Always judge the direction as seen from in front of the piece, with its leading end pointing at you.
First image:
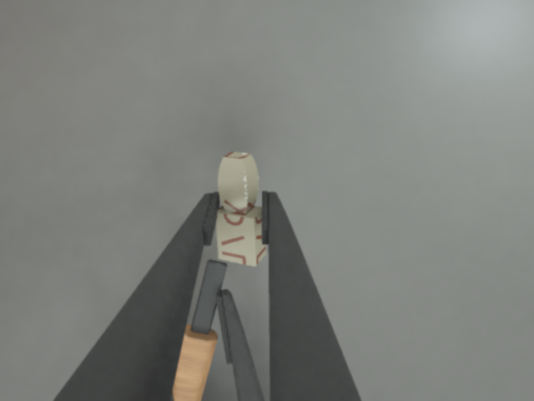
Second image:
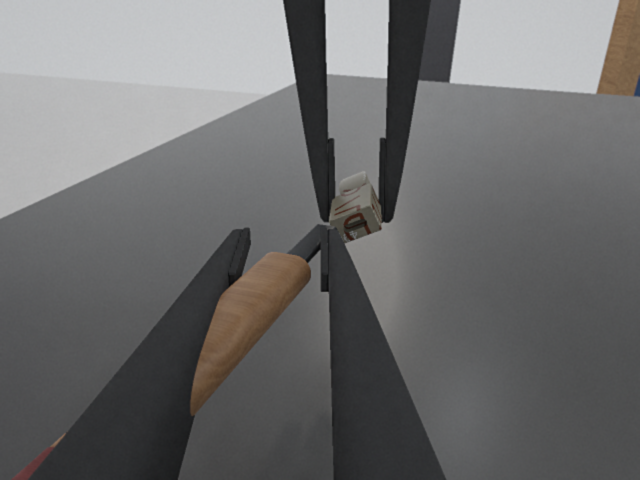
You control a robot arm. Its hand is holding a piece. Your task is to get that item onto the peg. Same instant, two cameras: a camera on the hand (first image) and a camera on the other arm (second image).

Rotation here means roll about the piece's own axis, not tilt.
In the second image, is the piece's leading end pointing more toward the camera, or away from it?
toward
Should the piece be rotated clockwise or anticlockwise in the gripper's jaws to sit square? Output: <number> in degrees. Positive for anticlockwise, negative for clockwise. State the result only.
-23
